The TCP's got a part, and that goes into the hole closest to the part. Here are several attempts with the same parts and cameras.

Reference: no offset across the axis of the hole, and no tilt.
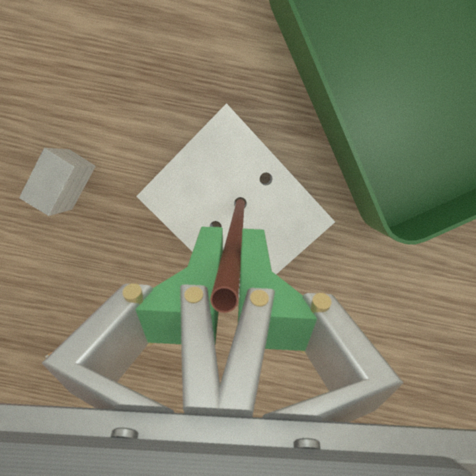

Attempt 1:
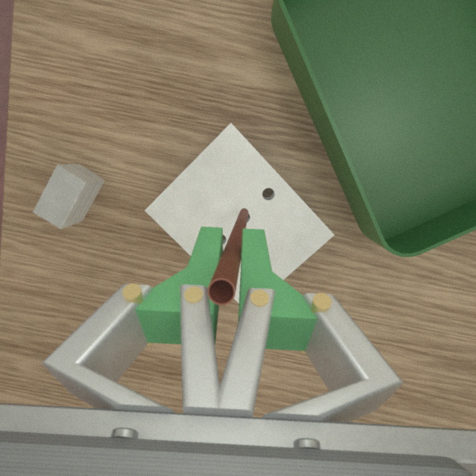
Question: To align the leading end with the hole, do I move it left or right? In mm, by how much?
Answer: Left, 0.2 mm

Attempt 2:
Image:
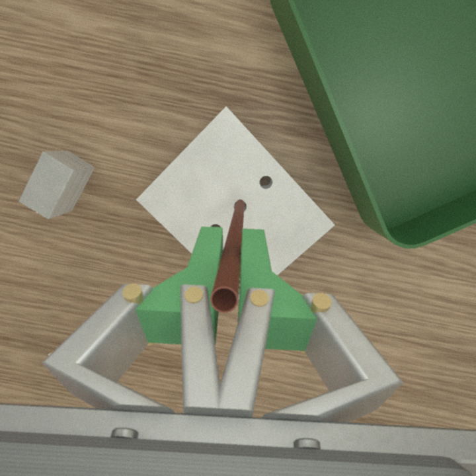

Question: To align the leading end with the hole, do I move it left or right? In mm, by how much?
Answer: 0.0 mm

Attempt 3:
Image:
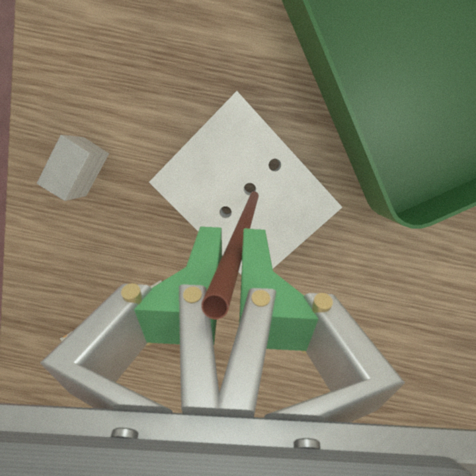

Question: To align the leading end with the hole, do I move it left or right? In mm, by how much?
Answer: Left, 3.3 mm

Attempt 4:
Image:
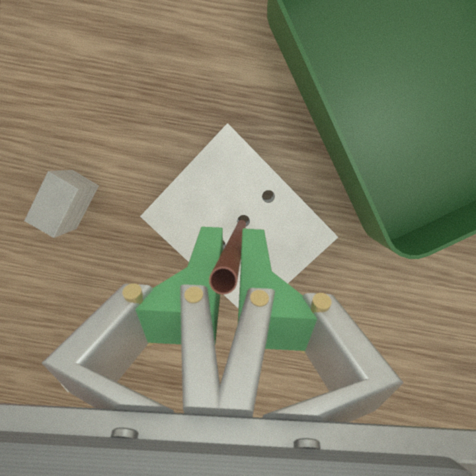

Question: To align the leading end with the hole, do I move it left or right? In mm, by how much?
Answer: Right, 1.2 mm

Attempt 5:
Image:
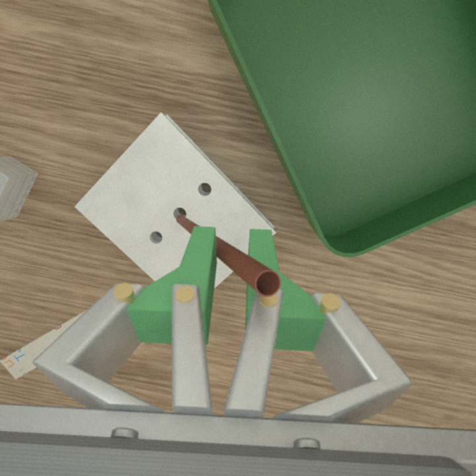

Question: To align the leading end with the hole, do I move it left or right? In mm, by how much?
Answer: Left, 0.5 mm
